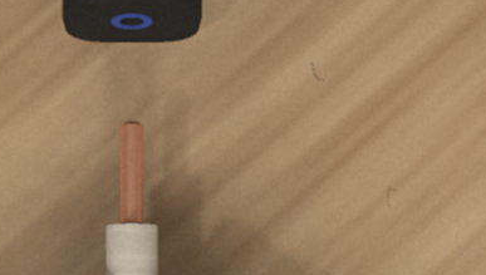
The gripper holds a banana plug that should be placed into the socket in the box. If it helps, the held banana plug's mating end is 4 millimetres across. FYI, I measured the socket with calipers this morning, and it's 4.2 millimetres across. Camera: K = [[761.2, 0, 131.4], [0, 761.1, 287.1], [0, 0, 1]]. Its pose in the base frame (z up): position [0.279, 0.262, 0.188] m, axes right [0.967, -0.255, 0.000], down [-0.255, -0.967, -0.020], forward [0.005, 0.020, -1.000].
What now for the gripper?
It's lined up and straight, so push it straight in.
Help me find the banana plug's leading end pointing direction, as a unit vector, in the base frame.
[0.25, 0.97, 0.00]
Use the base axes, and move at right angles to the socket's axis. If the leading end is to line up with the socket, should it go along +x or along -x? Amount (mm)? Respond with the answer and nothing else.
0 mm
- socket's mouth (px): [131, 21]
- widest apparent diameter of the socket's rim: 24 px
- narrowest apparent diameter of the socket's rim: 9 px
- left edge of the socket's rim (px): [119, 21]
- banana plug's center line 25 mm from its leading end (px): [131, 266]
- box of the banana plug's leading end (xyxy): [123, 121, 139, 124]
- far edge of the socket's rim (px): [131, 25]
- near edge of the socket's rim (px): [131, 16]
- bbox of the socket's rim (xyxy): [119, 17, 143, 25]
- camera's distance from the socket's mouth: 14.1 cm
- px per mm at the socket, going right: 5.7
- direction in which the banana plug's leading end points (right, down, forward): [0.00, -1.00, 0.02]
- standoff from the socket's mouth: 18 mm
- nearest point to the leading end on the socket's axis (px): [131, 123]
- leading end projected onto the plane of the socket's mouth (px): [131, 21]
